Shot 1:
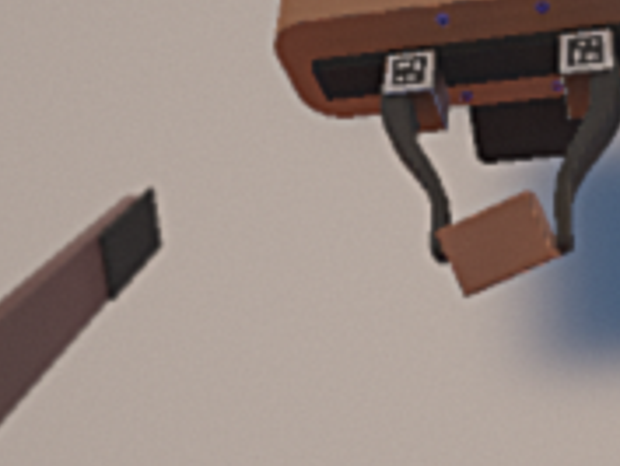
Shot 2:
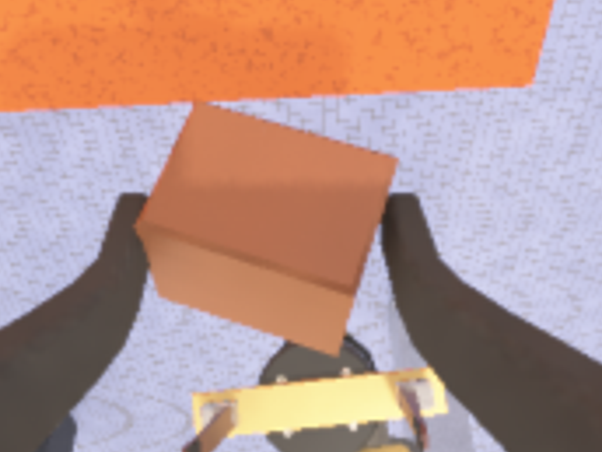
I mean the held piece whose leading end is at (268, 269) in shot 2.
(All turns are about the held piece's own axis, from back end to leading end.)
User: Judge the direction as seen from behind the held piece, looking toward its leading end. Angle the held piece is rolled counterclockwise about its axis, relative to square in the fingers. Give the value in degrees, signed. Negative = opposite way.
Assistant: -19.3
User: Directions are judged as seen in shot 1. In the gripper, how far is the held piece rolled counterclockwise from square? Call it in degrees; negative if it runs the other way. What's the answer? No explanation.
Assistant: 19.3
